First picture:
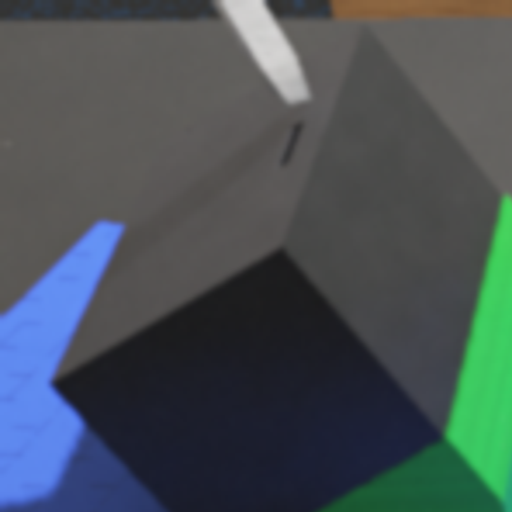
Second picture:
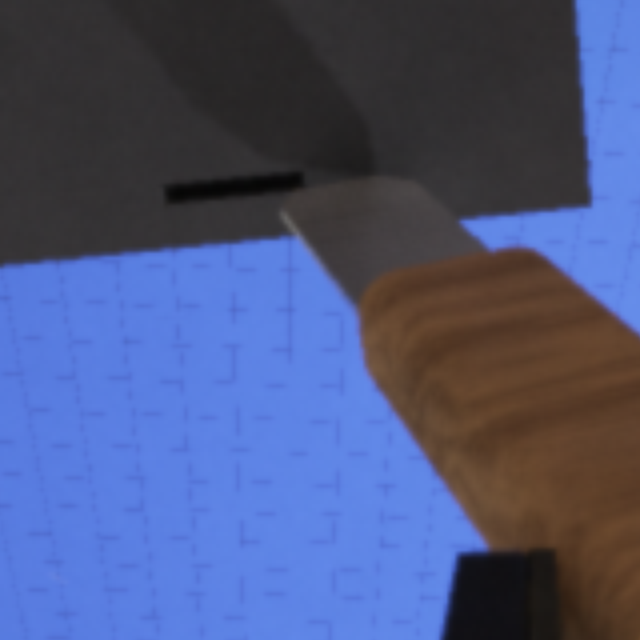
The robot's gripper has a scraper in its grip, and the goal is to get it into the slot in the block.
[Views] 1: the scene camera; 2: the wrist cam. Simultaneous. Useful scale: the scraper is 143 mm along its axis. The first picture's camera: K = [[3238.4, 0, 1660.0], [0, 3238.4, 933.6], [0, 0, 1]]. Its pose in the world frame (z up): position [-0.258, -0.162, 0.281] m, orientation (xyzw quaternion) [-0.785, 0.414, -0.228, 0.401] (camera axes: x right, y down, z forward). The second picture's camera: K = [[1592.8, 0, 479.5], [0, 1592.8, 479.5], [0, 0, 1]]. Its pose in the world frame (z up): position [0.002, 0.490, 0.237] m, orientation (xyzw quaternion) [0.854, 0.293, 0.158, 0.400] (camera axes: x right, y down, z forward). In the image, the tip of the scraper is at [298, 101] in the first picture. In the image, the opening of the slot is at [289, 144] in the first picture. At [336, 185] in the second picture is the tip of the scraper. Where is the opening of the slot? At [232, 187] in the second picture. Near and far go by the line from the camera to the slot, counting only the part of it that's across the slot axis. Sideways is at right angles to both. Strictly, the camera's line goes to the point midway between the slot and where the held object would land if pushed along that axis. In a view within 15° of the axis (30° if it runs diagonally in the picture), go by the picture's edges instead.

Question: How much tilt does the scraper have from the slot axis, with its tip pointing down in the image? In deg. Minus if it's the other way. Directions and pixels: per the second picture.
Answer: -1.3

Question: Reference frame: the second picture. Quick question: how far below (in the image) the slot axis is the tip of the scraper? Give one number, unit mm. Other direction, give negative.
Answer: -0.8

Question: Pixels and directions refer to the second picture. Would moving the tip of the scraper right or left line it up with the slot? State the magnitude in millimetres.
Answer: Left, 15.5 mm

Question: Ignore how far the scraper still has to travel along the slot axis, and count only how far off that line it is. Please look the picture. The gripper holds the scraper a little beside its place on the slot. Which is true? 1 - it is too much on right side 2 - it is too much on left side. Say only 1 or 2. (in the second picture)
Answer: 1
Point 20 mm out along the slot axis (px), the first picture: [212, 51]
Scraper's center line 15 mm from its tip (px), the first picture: [252, 25]
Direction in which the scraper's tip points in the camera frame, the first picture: [0.43, 0.85, 0.32]
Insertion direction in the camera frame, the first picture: [0.44, 0.68, 0.59]
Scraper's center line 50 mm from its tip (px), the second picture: [428, 284]
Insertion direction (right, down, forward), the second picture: [0.02, -0.39, 0.92]
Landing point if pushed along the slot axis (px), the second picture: [337, 182]
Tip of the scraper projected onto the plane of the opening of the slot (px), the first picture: [305, 110]
